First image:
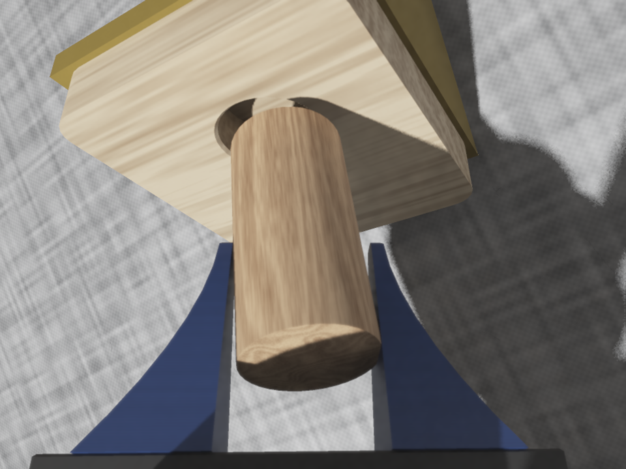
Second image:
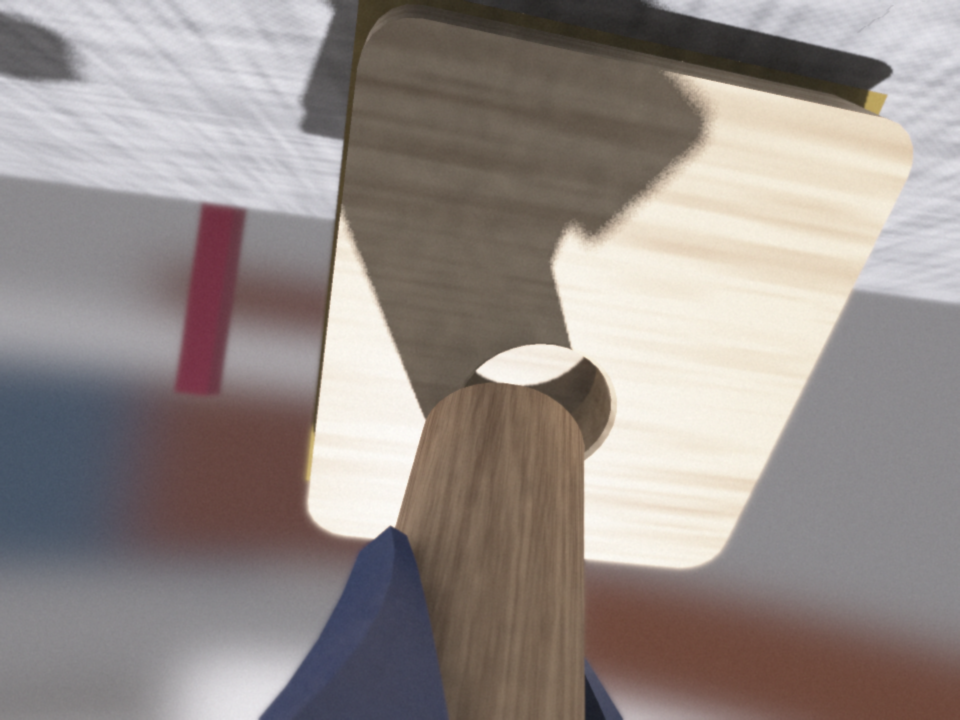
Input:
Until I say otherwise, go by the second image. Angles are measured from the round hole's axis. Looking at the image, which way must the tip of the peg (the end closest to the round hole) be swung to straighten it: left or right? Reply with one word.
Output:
left

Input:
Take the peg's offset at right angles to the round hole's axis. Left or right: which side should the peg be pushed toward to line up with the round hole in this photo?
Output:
right
